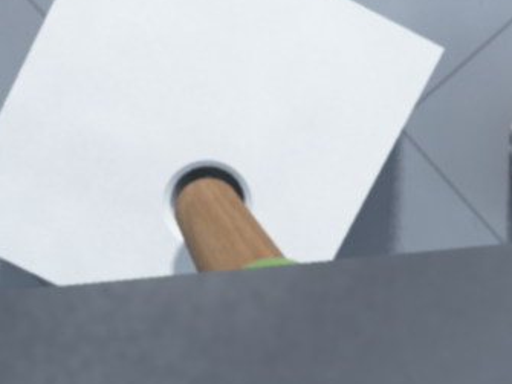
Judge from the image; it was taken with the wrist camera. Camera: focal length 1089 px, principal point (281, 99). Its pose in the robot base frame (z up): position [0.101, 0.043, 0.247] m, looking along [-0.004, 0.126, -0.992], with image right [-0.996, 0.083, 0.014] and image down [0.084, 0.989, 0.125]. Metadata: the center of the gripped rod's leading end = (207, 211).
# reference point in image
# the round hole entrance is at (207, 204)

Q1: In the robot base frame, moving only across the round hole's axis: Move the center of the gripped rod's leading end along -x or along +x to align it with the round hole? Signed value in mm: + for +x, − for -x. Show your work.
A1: Move right ≈ -0.5 mm, along [-1.00, 0.08, 0.00]
Move down in the image ≈ 0.7 mm, along [0.08, 1.00, 0.00]
x: -0.5 × -1.0 + 0.7 × 0.08 = 0.6 mm
Answer: 0.6

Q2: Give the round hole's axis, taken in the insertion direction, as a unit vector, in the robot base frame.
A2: [0.00, 0.00, -1.00]

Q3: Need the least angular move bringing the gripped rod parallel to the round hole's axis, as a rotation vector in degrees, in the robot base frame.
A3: [0, 10, 0]

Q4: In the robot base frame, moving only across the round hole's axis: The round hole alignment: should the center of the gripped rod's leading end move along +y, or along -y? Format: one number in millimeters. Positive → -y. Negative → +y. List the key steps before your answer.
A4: Move right ≈ -0.5 mm, along [-1.00, 0.08, 0.00]
Move down in the image ≈ 0.7 mm, along [0.08, 1.00, 0.00]
y: -0.5 × 0.08 + 0.7 × 1.0 = 0.7 mm
Answer: -0.7

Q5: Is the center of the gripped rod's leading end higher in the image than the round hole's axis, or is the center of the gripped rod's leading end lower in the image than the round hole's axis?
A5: Higher

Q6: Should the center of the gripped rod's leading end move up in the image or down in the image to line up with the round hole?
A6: Down

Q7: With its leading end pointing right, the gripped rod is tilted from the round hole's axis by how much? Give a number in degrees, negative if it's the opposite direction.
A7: -10

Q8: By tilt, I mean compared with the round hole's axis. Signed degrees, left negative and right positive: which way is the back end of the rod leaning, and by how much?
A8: +10°

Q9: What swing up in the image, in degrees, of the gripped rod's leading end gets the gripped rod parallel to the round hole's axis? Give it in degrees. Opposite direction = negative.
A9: 1

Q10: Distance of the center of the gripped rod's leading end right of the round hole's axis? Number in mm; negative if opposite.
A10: 0.5
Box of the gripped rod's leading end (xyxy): [174, 178, 240, 243]
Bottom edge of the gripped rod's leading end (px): (208, 243)
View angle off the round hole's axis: 13°
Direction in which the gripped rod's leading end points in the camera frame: [-0.19, -0.11, 0.98]
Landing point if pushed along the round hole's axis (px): (210, 200)
